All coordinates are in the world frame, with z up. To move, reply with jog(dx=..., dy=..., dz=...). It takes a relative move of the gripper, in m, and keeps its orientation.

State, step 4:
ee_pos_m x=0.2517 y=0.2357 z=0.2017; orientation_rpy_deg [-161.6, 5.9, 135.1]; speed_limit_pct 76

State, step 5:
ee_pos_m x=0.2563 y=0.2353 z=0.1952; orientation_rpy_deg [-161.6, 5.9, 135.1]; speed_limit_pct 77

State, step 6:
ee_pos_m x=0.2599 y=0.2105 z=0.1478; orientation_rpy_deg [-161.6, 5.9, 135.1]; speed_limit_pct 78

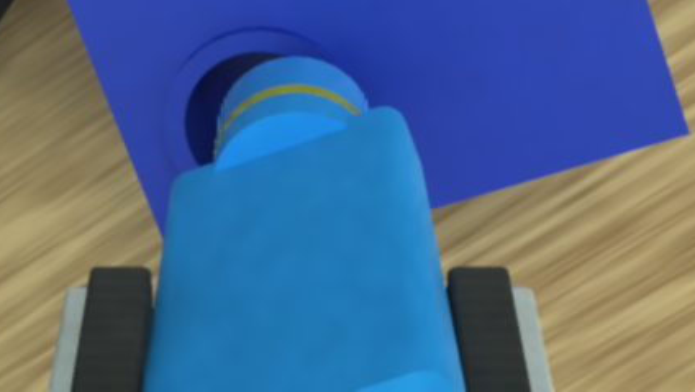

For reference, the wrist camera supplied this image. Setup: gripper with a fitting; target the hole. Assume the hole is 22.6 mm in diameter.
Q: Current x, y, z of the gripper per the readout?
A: x=0.2599 y=0.2105 z=0.1478
